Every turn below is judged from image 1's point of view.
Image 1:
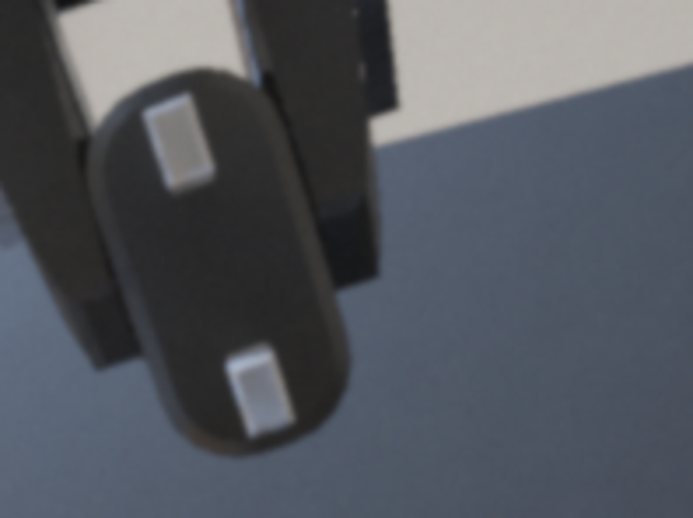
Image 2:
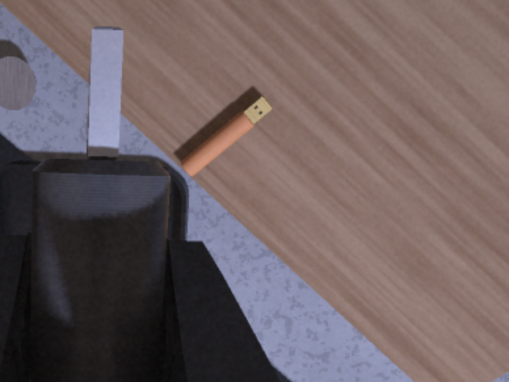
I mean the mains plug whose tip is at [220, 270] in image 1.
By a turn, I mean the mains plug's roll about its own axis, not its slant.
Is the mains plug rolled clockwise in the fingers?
No
